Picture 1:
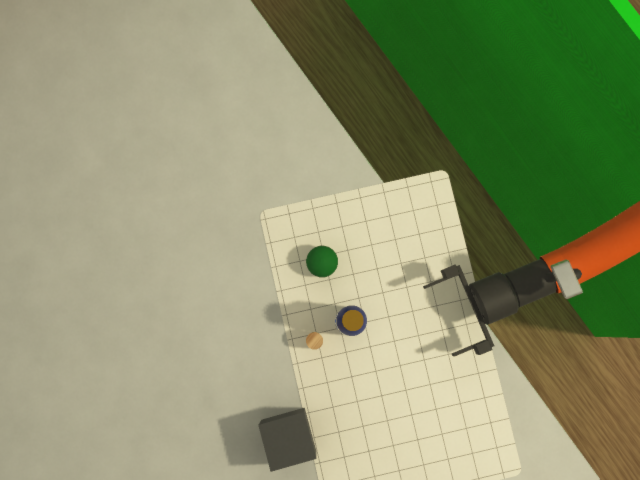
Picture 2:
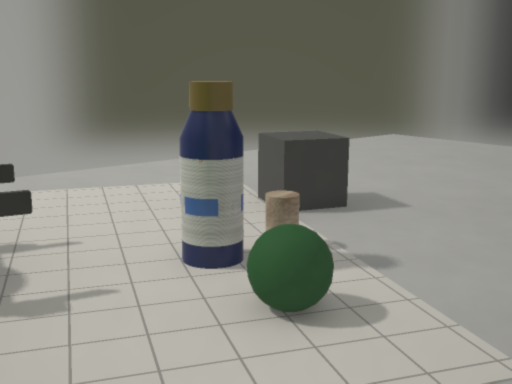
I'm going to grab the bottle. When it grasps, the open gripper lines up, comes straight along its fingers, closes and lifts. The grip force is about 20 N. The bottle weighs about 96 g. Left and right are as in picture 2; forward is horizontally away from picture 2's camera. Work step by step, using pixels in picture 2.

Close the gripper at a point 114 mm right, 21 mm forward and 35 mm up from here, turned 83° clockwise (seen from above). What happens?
Open fingertips: [133, 132] and [262, 124]
Their height above the table: 87 mm
Way in: clear.
The fingers overlap it by 8 mm from their tips.
They meet a corner or a slope.
That's too steep for friction to hold.
Answer: It slips out as the fingers close.
